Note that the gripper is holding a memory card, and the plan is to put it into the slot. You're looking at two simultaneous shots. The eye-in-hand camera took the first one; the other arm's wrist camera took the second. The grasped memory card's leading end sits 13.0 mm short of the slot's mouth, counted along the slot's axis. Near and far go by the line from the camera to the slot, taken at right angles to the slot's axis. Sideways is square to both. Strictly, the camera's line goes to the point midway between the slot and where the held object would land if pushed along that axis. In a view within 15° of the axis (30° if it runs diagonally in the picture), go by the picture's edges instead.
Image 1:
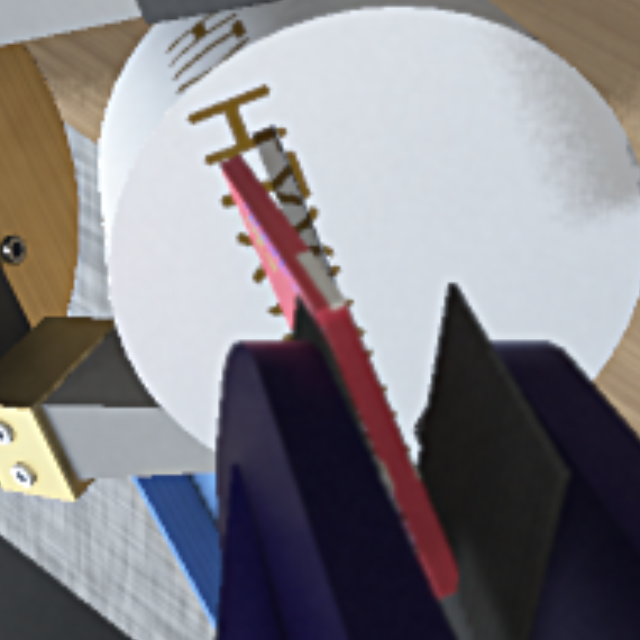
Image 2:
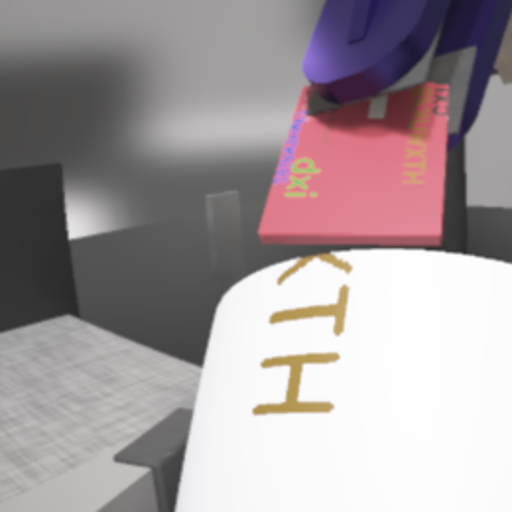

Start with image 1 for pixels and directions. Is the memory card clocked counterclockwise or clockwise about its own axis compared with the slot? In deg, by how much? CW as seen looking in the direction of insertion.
Counterclockwise, 1 degree
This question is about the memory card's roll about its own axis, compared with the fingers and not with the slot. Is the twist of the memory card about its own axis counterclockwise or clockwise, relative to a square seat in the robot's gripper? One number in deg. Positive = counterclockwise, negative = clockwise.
25
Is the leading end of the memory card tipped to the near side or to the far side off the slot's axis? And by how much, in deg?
Far side, 1 degree
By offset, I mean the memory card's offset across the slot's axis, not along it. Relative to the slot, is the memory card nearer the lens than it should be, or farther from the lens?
Nearer
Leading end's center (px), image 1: (278,273)
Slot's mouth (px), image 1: (304,235)
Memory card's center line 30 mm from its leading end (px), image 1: (385,441)
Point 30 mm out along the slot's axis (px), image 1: (373,392)
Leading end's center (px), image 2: (348,240)
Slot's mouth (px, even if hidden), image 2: (370,344)
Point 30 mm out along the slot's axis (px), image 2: (393,158)
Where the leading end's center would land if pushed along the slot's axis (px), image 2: (334,330)
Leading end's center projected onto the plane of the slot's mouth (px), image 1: (257,215)
